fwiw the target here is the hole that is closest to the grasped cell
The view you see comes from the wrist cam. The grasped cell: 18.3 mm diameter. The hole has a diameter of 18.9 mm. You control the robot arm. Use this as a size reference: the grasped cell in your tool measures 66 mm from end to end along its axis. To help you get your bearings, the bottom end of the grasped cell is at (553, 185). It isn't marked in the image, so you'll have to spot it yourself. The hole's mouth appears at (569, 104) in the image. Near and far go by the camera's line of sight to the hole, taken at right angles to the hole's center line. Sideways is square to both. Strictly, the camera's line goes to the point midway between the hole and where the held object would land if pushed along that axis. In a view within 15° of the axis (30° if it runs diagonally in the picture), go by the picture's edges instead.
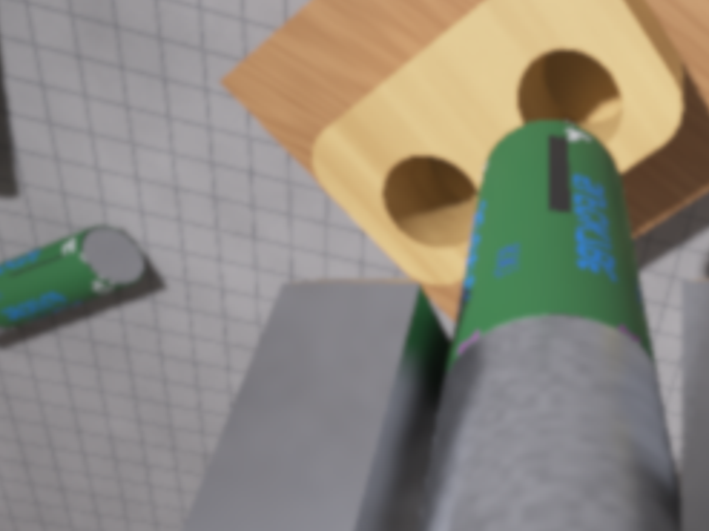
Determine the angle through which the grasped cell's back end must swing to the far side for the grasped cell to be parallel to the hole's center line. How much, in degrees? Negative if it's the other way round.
-1
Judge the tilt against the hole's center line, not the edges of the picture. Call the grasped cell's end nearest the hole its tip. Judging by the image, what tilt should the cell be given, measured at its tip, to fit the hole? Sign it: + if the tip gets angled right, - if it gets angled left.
11°
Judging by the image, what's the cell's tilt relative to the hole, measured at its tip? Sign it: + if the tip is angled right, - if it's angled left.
-11°
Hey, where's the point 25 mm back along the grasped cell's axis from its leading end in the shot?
(554, 290)
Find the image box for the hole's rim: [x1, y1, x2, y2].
[516, 48, 622, 156]
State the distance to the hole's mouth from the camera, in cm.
13.1 cm
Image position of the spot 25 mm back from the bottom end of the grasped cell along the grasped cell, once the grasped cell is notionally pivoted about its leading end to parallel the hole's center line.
(512, 265)
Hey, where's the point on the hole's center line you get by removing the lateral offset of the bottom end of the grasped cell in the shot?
(528, 167)
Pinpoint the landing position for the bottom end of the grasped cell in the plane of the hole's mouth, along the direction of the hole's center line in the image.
(587, 118)
